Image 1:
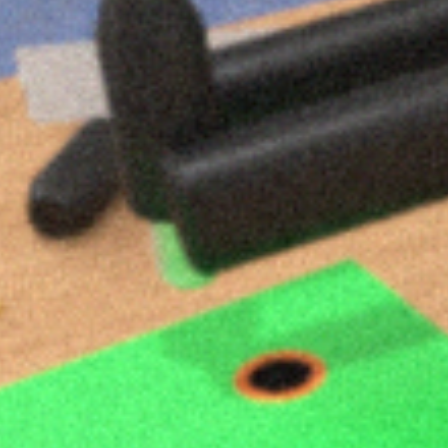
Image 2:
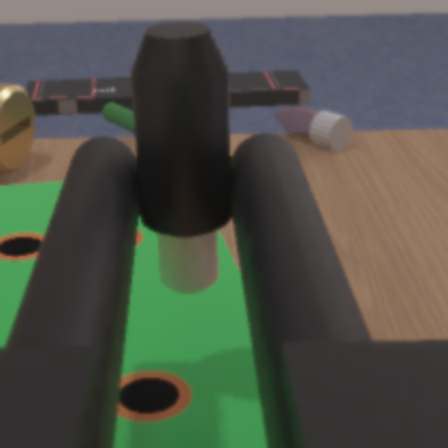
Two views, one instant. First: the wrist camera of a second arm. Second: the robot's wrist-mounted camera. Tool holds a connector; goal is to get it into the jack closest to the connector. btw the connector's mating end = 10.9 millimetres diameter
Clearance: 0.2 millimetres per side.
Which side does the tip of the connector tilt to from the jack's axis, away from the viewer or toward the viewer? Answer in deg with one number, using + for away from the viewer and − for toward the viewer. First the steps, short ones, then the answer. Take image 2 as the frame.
If it were straight, the connector would be seen about 62° from end-on
It's seen about 60° from end-on
Its upper end leans 62 - 60 = 2° toward the viewer, so its tip points away from the viewer
Final answer: 2

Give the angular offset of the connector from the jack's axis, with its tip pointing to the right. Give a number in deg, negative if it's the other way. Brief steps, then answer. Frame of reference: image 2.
Tip at (189, 284)
30 mm back along its center line: (182, 132)
If it were straight, that would be at (186, 131)
The difference has a component of 4.2 px to the left
At about 5.72 px/mm, that's 4.2 / 5.72 = 0.7 mm
Its upper end leans asin(0.7 / 30) = 1° that way, so its tip points to the right
Final answer: 1

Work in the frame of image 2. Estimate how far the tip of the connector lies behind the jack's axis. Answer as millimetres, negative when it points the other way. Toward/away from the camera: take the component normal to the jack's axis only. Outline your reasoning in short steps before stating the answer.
Image 2: tip at (189, 284), jack at (148, 395)
Image 1: tip at (192, 277), jack at (280, 375)
Let g be the gap along the axis, d the offset away from image 2's camera, and s the offset to the right in image 2
s ≈ 8.1 mm
In image 2 it looks 19.6 mm out along the axis: 0.82 g + 0.57 d - 0.02 s = 19.6
In image 1 it looks -11.2 mm across the axis (right is positive): -0.97 d - 0.25 s = -11.2
Solving: g = 17.5 mm, d = 9.5 mm
Final answer: 9.5

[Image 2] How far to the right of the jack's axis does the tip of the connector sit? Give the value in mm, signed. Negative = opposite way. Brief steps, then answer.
Tip at (189, 284), jack at (148, 395)
Gap along the axis ≈ 17.4 mm
Pushed straight in, it lands at (191, 365)
Its miss has a component of 43.5 px to the right
Scale that way ≈ 5.35 px/mm
Offset = 43.5 / 5.35 = 8.1 mm
Final answer: 8.1

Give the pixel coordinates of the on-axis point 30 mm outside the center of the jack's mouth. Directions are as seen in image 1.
(250, 212)

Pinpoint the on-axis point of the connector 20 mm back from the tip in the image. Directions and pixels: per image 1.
(172, 163)

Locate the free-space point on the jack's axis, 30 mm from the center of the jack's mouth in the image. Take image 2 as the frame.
(142, 246)

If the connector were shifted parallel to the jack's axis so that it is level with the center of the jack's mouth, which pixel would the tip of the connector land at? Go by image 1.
(211, 369)

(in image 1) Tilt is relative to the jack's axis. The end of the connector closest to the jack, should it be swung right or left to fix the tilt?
It should be swung right.
